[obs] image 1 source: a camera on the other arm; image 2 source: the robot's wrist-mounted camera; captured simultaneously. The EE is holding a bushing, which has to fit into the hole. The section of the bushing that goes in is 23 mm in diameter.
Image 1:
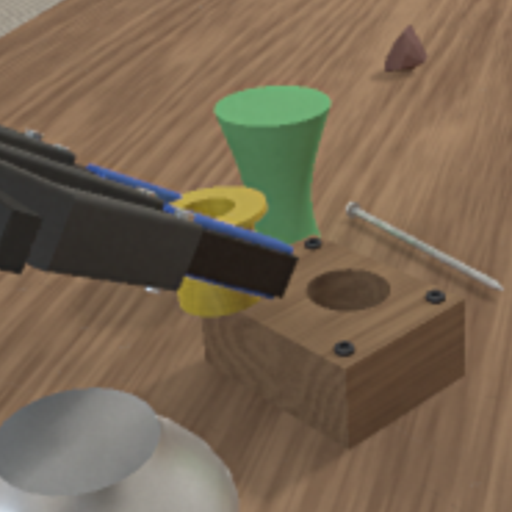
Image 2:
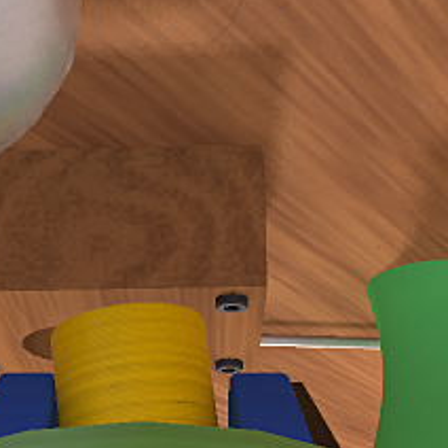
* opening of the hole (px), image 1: [348, 289]
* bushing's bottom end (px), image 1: [222, 295]
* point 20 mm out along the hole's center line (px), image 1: [345, 224]
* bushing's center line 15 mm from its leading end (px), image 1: [212, 243]
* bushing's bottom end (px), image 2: [127, 332]
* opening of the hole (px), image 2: [86, 345]
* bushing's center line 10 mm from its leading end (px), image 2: [135, 396]
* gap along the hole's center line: 10 mm
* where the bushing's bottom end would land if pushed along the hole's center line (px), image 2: [127, 270]
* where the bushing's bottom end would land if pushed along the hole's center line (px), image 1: [225, 327]
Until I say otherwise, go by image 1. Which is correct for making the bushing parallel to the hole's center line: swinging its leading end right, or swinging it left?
left
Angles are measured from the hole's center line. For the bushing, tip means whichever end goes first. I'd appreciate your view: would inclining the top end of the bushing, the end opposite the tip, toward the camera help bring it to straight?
Yes
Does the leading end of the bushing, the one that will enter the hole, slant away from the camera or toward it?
toward
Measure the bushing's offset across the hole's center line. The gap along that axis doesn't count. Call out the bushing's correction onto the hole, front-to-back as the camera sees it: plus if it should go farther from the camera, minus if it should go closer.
+17 mm
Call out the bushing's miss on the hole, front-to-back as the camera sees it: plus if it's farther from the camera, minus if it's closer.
-17 mm
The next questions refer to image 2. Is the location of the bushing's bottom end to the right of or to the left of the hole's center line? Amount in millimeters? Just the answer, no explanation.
right, 7 mm
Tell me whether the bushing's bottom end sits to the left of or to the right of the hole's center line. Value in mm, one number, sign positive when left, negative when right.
-7
